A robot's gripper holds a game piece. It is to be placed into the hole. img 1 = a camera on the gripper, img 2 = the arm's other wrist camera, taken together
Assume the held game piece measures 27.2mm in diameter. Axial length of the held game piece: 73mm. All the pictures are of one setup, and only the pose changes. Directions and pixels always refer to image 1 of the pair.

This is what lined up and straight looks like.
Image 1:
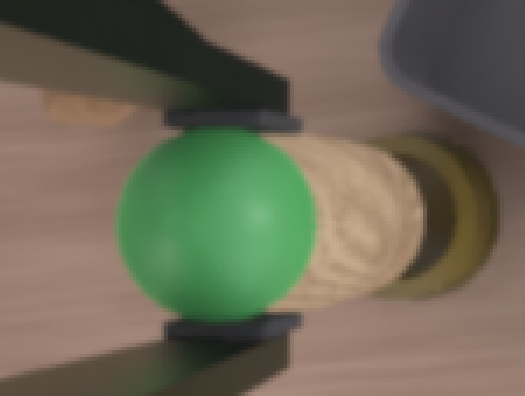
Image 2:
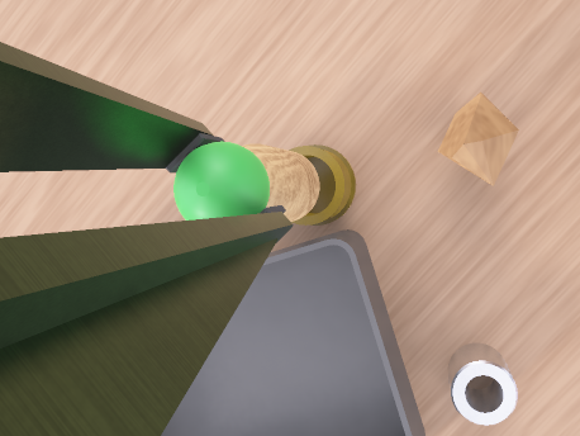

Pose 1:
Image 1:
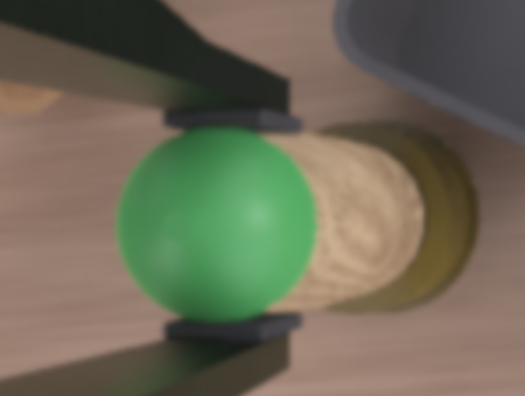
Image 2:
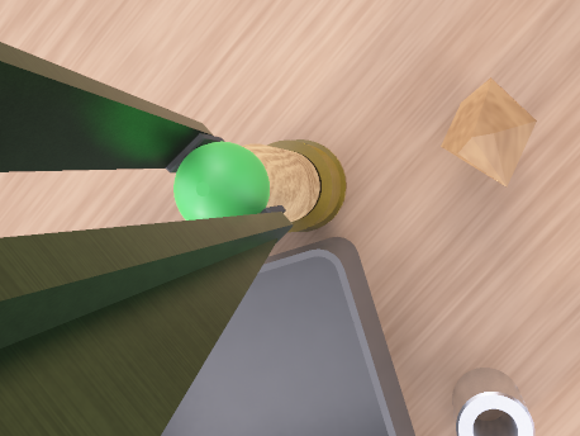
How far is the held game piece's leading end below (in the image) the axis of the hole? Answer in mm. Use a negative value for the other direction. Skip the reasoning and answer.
0.1

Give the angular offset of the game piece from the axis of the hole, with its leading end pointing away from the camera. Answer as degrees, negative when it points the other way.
0

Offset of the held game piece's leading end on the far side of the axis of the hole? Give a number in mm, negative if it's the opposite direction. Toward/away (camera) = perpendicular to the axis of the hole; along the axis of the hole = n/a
-0.1

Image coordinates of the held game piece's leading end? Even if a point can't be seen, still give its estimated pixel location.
[351, 218]

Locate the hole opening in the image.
[354, 218]

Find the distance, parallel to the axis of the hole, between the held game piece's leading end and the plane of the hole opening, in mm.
2.5 mm

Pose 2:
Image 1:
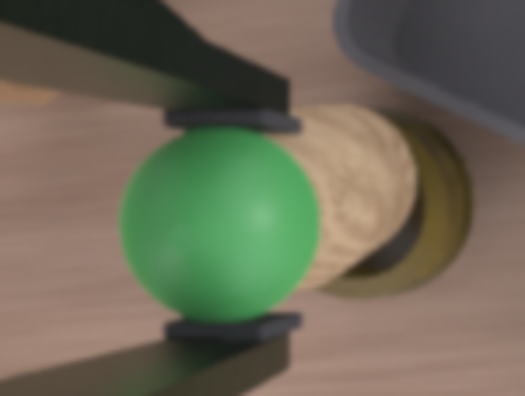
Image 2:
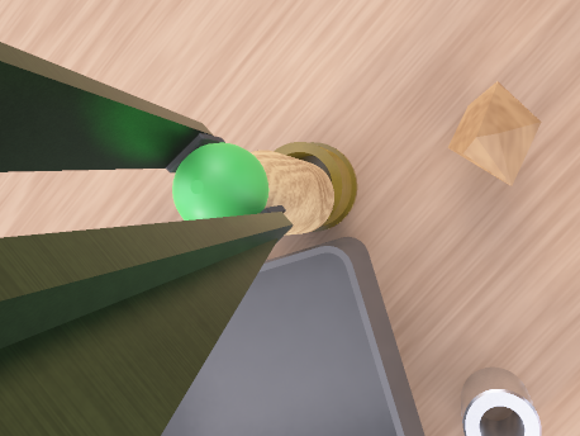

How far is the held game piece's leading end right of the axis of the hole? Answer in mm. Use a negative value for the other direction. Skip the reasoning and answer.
0.4

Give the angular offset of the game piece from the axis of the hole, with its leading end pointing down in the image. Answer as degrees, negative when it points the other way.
-4

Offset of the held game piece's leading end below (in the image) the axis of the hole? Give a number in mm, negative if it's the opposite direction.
-5.7

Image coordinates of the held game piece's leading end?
[342, 179]

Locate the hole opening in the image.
[355, 207]

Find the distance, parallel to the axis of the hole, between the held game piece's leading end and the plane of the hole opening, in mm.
10.4 mm

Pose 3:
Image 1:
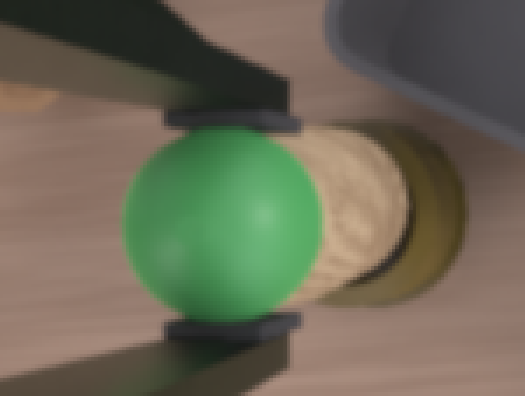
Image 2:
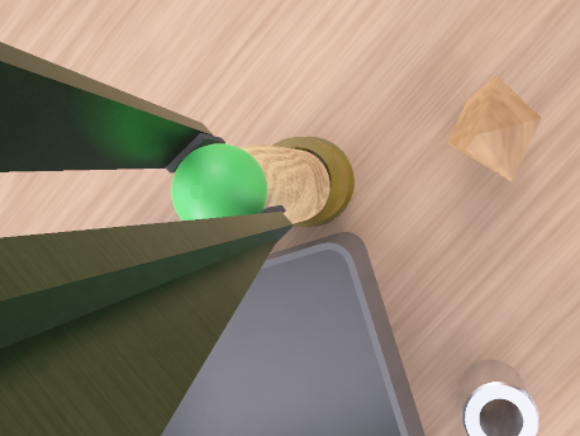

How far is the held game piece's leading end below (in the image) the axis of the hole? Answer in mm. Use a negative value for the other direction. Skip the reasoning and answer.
-2.0

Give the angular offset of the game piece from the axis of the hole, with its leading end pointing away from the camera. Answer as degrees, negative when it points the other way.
4

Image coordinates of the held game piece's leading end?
[333, 204]

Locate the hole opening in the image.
[345, 214]

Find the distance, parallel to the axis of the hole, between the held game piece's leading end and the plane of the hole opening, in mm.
7.8 mm

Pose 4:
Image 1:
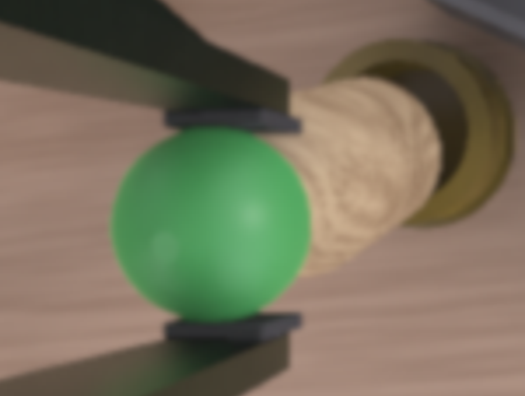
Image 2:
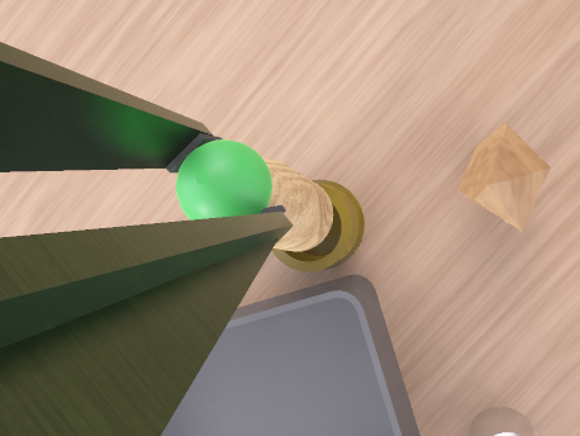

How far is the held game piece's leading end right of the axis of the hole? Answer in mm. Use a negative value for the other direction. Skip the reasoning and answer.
-2.9

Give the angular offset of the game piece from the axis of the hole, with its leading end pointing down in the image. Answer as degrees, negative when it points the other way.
-9

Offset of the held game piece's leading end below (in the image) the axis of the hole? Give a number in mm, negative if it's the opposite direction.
4.1

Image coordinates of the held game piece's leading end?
[367, 153]

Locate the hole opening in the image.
[397, 132]

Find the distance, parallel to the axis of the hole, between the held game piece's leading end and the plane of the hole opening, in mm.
11.4 mm

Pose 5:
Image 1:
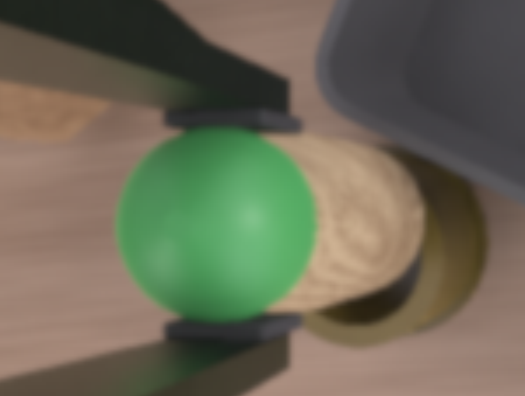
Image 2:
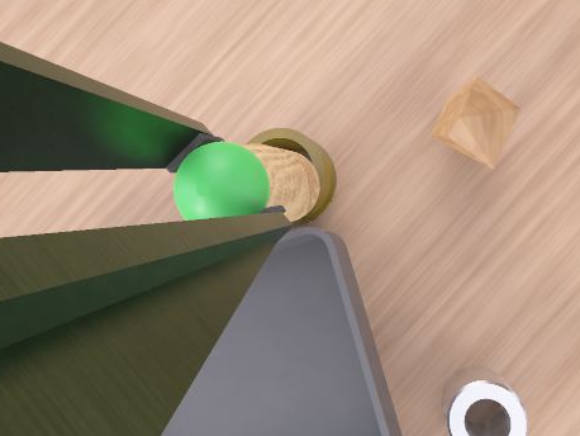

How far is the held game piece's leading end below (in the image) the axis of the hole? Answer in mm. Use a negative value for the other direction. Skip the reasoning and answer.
-6.3

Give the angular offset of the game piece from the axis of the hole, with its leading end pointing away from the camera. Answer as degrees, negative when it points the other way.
8

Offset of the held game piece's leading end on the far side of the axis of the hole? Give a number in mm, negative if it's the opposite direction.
-3.2

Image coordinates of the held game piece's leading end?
[351, 218]

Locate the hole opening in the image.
[352, 253]

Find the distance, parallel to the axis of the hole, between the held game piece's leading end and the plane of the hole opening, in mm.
3.9 mm
